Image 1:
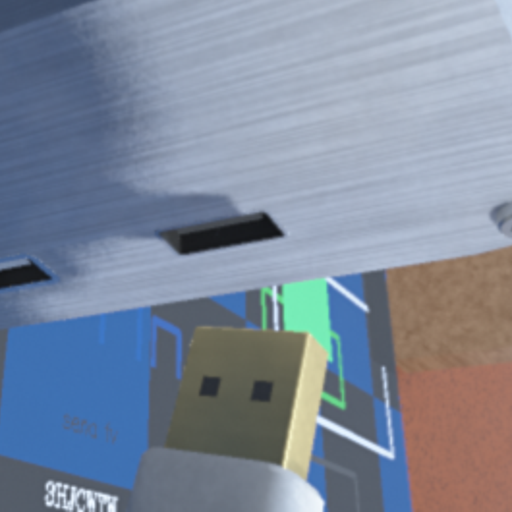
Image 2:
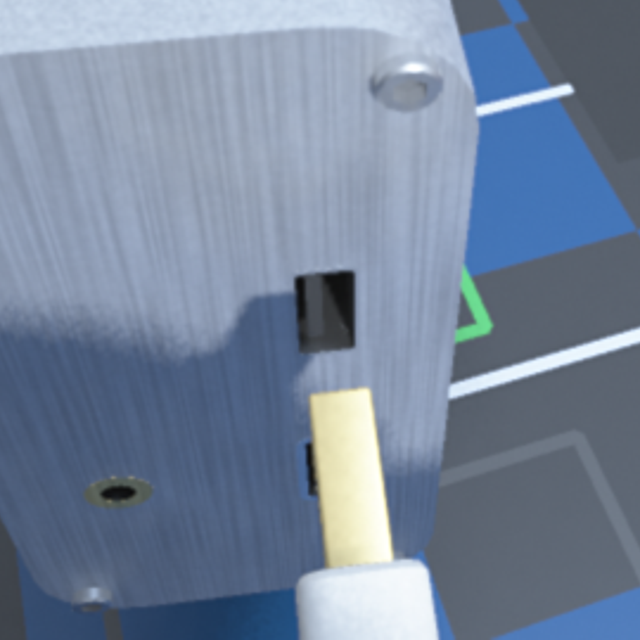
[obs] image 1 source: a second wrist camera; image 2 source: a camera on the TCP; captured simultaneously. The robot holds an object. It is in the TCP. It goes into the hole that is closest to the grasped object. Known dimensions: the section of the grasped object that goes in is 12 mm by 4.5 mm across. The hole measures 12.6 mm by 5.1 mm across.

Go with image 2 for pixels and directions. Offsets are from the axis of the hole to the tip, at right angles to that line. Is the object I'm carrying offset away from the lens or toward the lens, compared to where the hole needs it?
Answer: It's offset toward the lens.

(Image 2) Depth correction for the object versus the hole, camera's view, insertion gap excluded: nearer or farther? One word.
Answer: farther

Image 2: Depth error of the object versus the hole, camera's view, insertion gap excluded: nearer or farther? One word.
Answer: nearer

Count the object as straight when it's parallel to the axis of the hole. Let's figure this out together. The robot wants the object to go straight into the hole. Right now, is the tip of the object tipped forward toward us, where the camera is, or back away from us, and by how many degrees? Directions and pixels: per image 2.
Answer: Forward toward us, 10 degrees.

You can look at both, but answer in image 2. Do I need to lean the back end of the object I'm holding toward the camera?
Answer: Yes.

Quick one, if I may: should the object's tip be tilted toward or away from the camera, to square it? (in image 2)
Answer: Away
